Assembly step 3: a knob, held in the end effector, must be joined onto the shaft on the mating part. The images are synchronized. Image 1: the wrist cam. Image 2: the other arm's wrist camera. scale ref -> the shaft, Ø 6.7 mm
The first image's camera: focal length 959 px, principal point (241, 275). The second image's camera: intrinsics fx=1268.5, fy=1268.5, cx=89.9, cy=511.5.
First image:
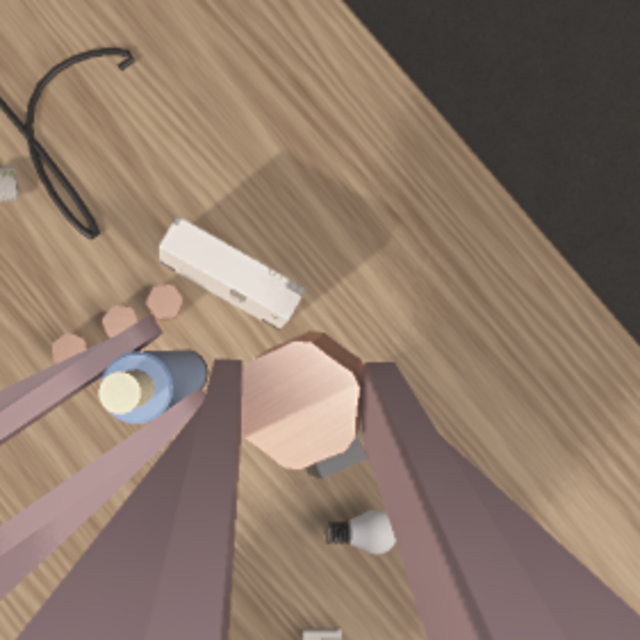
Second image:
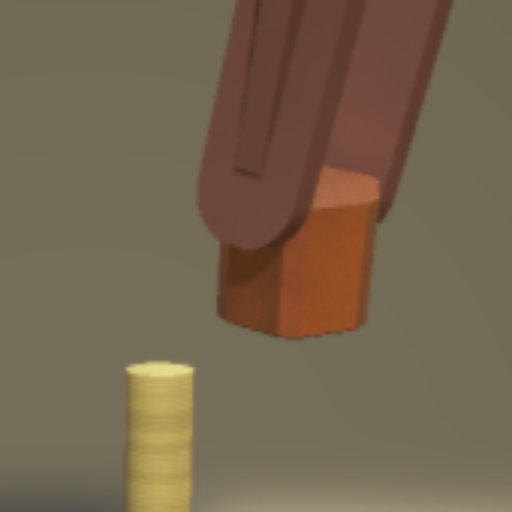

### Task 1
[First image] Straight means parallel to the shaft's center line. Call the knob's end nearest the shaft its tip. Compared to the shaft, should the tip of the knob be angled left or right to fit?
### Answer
Left.
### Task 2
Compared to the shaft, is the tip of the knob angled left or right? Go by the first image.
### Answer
Right.
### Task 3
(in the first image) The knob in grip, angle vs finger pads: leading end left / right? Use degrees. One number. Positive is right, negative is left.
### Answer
11
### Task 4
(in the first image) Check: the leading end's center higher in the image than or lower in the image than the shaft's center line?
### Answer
higher
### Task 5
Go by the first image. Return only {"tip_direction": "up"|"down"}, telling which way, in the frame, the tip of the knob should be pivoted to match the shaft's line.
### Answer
{"tip_direction": "down"}
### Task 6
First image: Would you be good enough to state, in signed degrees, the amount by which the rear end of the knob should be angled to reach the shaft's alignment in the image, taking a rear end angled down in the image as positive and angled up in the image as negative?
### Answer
-7°
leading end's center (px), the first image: (311, 388)
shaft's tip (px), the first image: (119, 393)
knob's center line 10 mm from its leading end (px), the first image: (302, 399)
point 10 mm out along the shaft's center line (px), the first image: (109, 396)
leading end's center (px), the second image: (291, 309)
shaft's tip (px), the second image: (160, 369)
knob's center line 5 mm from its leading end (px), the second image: (295, 269)
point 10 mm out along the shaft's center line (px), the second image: (161, 268)
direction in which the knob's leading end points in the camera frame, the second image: [0.01, 0.86, 0.50]
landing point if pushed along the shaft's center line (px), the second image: (291, 327)
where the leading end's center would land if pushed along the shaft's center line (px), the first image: (311, 388)
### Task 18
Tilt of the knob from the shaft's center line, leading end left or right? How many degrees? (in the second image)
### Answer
left, 1 degree
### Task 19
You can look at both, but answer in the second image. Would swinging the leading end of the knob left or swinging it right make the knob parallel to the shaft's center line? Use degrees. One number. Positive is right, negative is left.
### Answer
1
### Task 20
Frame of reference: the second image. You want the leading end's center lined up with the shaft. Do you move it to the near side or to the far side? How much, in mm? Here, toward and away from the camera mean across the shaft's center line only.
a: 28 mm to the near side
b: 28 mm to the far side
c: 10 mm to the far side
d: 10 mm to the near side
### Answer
a
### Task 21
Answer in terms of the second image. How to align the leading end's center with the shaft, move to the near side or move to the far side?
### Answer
near side
